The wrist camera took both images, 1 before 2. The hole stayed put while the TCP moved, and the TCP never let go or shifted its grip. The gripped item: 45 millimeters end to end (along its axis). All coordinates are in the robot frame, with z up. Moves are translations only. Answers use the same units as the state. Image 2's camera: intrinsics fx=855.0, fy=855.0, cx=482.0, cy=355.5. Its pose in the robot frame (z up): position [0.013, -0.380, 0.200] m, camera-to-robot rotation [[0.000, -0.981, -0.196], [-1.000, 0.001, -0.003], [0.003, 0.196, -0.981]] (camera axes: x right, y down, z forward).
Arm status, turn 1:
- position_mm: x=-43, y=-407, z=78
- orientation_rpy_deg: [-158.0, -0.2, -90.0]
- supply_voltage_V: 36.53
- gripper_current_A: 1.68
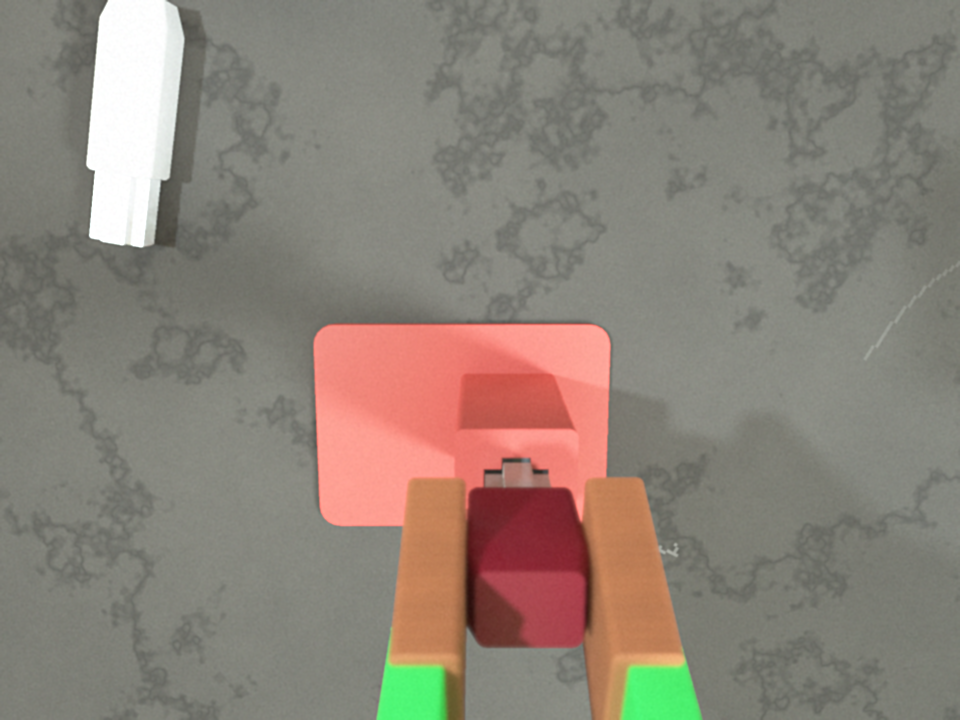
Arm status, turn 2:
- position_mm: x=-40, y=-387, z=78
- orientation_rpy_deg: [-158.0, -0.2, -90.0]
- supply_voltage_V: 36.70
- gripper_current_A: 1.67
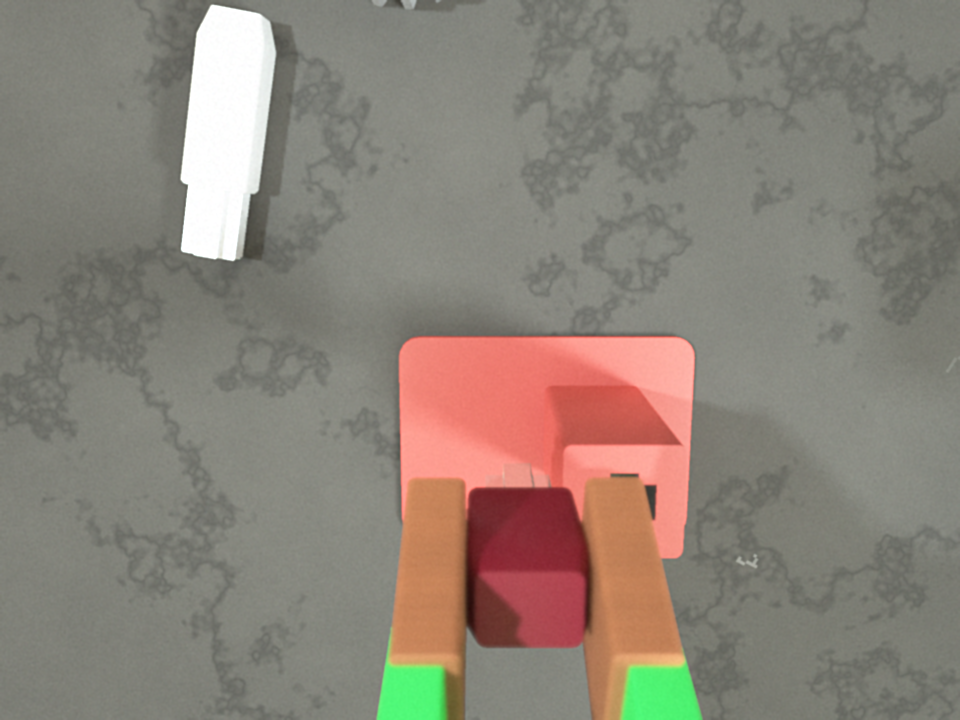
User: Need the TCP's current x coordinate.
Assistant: -40

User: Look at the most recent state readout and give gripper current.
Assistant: 1.67 A
